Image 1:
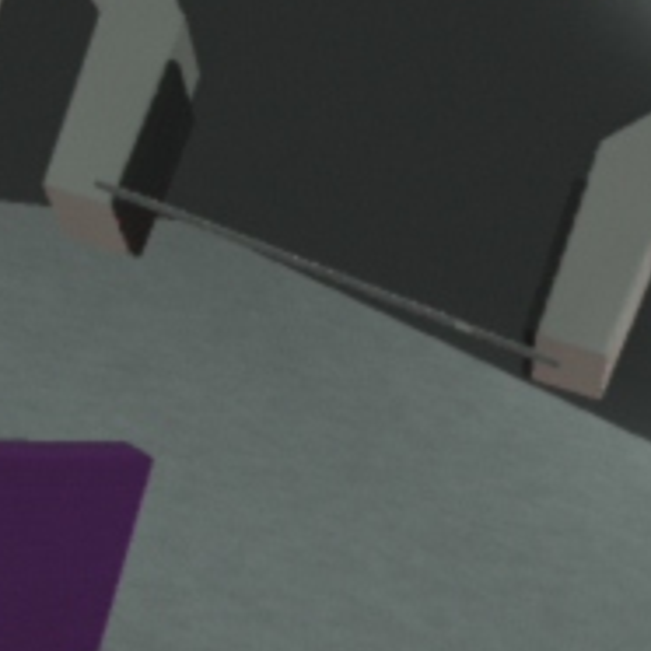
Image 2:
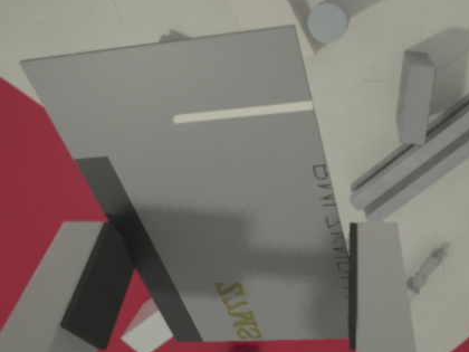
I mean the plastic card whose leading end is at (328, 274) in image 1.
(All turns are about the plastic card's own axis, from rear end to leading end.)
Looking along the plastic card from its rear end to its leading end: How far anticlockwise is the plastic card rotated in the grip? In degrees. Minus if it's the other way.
5
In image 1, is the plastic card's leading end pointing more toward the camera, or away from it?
Toward
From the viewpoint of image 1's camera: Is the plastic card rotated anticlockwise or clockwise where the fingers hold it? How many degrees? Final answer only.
5 degrees clockwise
